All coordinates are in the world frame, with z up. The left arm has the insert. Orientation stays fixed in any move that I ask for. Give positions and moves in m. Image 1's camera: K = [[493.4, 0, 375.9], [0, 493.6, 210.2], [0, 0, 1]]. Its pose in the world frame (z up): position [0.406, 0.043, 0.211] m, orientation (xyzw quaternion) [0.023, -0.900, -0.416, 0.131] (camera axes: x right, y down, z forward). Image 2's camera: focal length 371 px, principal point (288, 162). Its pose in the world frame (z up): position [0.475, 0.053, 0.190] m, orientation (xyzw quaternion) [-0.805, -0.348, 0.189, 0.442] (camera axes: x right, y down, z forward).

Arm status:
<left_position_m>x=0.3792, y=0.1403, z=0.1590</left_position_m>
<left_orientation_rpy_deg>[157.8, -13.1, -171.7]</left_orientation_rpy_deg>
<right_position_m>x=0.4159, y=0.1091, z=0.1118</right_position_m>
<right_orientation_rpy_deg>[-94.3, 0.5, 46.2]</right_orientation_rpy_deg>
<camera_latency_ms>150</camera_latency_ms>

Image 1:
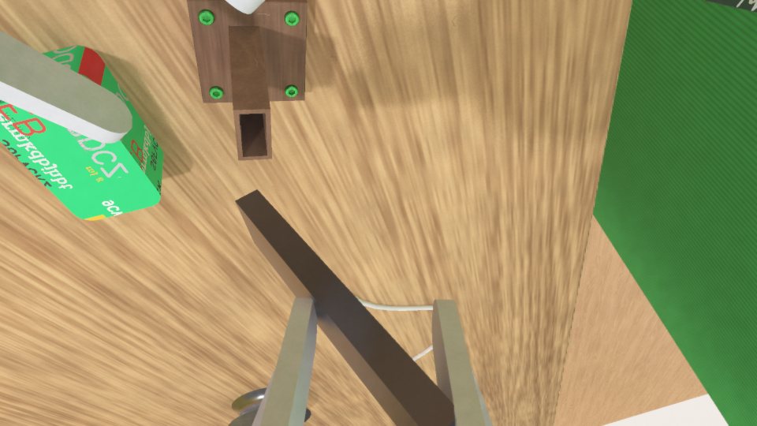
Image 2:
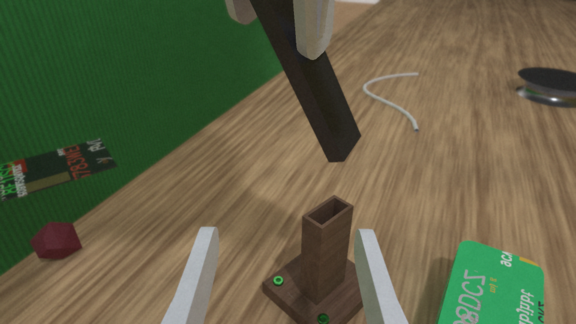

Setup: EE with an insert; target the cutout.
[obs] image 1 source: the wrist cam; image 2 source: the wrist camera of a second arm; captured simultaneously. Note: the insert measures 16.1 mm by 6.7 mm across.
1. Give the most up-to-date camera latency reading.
150 ms
